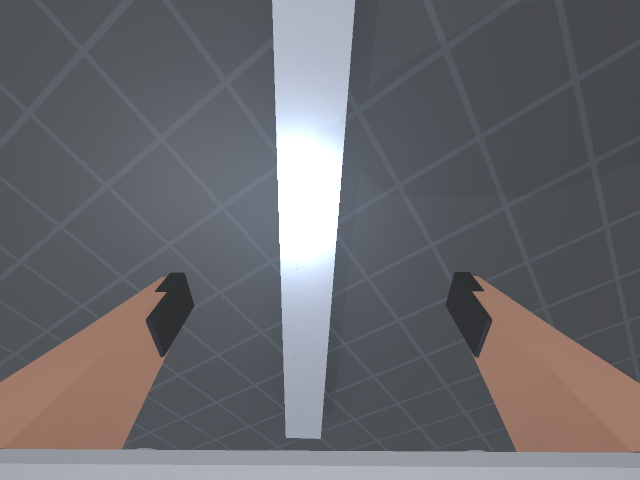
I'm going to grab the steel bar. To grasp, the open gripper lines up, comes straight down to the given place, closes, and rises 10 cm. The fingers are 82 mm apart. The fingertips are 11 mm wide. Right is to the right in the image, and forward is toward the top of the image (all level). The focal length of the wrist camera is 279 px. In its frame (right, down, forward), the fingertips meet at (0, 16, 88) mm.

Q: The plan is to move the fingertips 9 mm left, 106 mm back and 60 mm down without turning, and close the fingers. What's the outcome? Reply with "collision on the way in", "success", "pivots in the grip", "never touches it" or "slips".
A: pivots in the grip

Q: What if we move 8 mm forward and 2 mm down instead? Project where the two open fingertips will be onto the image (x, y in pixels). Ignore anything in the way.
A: (187, 264) and (452, 263)

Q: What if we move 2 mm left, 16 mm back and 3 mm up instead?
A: (192, 331) and (436, 331)

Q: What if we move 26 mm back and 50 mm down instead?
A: (241, 268) and (399, 268)

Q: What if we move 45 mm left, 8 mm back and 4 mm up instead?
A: (51, 315) and (306, 315)
